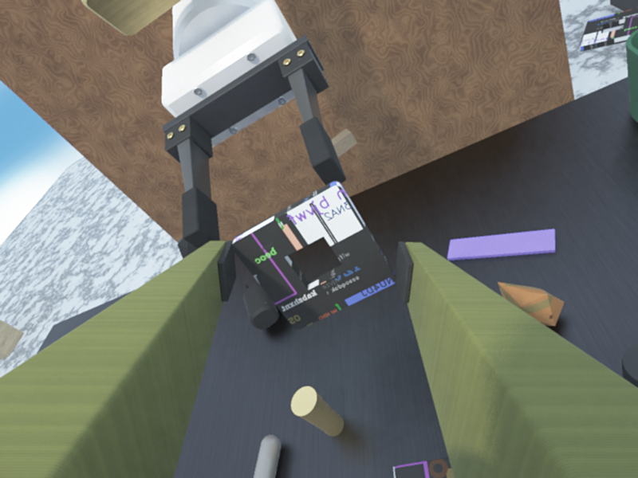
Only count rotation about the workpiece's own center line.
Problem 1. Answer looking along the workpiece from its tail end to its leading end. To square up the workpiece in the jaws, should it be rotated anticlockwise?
No

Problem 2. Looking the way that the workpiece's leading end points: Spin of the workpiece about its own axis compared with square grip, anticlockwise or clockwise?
Anticlockwise

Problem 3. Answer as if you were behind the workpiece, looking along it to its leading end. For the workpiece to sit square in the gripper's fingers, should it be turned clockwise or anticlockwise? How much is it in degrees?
31 degrees clockwise
